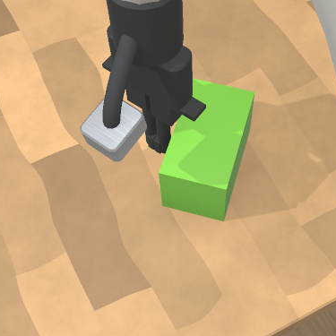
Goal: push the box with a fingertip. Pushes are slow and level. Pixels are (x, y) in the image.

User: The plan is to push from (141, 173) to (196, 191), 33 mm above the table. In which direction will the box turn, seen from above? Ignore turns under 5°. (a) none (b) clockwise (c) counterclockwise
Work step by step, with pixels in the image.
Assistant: In the image, it goes mostly right.
The center of mass is at (208, 149).
The push's line passes below the center of mass.
Pushing right, below the center of mass, turns it counterclockwise.
Answer: c
